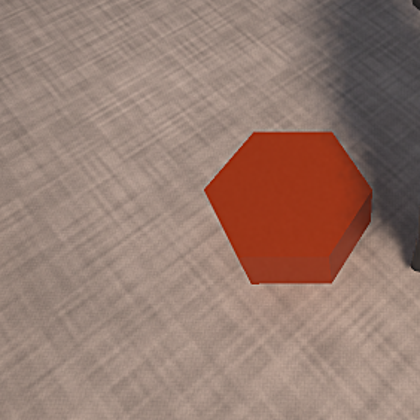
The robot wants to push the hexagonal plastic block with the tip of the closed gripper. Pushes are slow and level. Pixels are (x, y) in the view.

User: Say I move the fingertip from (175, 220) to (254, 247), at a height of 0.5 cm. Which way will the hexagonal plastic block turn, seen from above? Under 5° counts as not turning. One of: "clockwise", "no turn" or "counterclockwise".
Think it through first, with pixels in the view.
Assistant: In the view, it goes mostly right.
The center of mass is at (292, 206). Projected to the push's height, it's at (294, 216).
The push's line passes below the center of mass.
Pushing right, below the center of mass, turns it counterclockwise.
Answer: counterclockwise
